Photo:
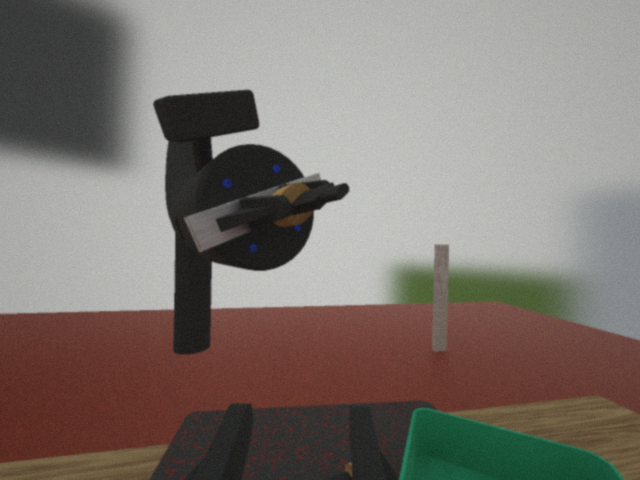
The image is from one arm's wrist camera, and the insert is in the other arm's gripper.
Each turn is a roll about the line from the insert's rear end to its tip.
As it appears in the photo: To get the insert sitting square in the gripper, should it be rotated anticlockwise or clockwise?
clockwise
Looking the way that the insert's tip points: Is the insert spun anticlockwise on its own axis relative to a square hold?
no
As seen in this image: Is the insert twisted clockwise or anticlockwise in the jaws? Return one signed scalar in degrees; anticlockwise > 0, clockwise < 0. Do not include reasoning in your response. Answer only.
18.6
